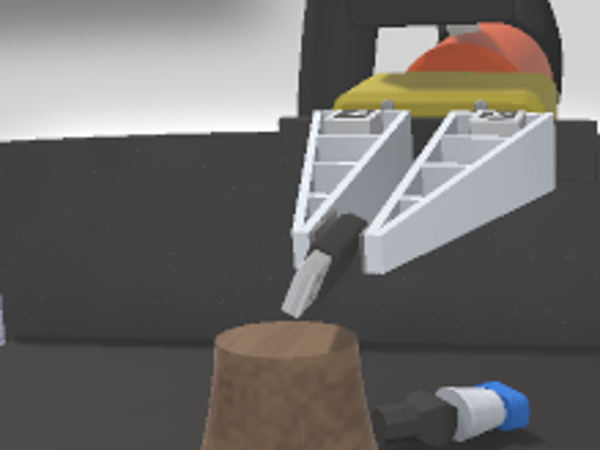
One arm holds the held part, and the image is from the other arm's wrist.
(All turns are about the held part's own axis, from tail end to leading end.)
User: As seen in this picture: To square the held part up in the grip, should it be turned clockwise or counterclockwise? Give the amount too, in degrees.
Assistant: Counterclockwise, 26 degrees
